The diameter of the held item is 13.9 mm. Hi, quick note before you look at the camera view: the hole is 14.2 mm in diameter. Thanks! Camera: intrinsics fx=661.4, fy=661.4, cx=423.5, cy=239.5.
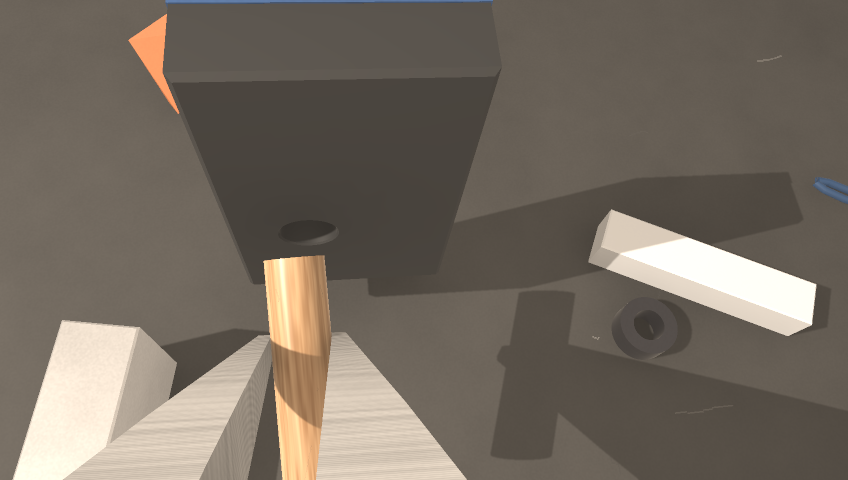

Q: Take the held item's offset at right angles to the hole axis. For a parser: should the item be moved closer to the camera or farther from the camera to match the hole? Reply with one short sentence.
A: It should be moved farther from the camera.
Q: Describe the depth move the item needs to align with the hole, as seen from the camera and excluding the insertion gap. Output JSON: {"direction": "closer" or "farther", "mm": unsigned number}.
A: {"direction": "farther", "mm": 8.9}
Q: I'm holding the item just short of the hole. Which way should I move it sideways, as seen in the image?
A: Right.
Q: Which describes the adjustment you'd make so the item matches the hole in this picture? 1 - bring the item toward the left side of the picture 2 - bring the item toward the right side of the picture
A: 2
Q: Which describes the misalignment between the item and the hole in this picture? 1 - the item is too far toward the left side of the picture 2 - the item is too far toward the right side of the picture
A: 1
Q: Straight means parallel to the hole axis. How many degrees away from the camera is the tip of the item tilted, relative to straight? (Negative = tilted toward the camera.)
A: -21°
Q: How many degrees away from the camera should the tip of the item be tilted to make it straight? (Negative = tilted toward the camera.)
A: 21°
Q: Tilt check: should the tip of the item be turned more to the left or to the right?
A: right
